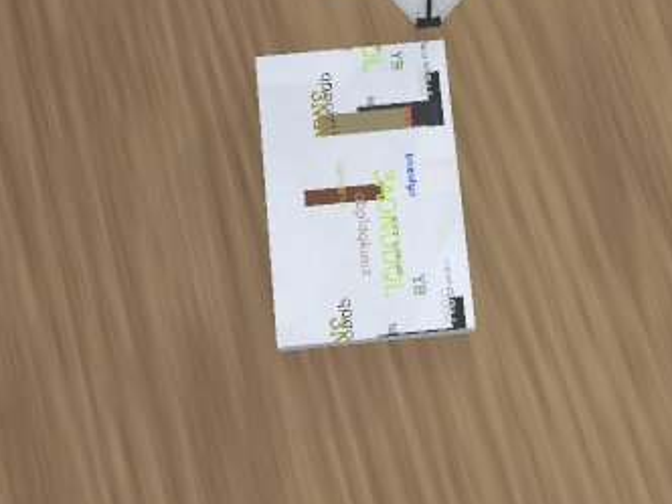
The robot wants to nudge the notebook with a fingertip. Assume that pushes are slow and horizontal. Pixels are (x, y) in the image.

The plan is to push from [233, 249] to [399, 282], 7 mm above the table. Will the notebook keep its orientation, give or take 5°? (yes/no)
no
